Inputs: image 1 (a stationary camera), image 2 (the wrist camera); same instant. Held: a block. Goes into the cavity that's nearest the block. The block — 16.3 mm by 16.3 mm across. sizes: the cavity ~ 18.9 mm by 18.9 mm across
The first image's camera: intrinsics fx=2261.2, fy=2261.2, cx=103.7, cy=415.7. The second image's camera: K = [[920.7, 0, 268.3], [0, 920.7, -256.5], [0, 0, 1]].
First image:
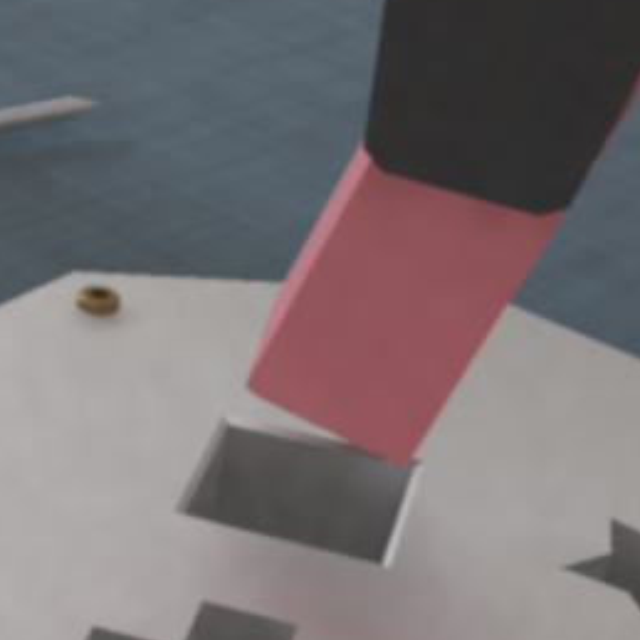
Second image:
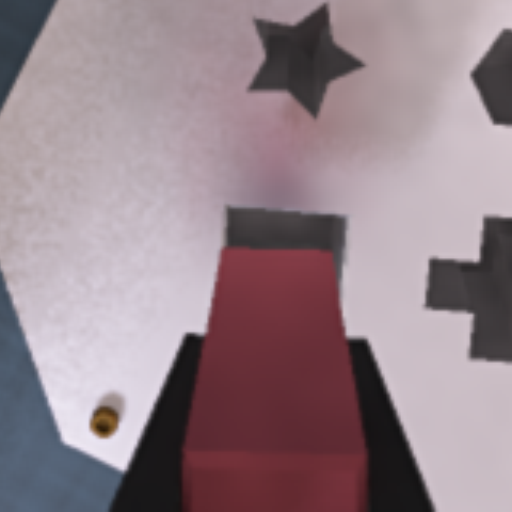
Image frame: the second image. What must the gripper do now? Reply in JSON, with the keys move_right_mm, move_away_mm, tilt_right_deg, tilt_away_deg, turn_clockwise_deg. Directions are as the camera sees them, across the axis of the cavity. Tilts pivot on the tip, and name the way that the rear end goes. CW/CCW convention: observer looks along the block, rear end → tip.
{"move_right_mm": 1.1, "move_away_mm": 1.0, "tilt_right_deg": 0, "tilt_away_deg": 17, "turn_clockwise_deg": 4}
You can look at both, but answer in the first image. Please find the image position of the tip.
[332, 392]
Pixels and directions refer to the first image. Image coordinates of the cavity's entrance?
[302, 486]
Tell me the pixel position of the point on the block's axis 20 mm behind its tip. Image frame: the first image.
[433, 218]
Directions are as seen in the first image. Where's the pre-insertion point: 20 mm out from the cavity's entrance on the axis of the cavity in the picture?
[338, 299]
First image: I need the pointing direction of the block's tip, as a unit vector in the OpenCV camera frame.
[-0.40, 0.76, 0.51]
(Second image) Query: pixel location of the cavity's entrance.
[282, 270]
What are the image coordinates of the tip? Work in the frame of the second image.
[275, 308]
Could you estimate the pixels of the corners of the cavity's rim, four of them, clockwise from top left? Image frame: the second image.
[228, 208], [348, 218], [337, 331], [218, 320]
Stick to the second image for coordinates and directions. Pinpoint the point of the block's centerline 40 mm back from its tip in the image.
[274, 457]
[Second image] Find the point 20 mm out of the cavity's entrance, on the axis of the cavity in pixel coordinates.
[282, 366]
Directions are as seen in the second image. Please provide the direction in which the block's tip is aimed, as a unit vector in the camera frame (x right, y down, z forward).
[0.01, 0.21, 0.98]
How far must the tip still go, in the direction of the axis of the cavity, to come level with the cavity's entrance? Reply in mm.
10.0 mm
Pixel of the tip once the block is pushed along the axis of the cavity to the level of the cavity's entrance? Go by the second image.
[276, 263]
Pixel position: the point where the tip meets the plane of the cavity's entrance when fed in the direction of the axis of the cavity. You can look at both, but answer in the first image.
[314, 482]
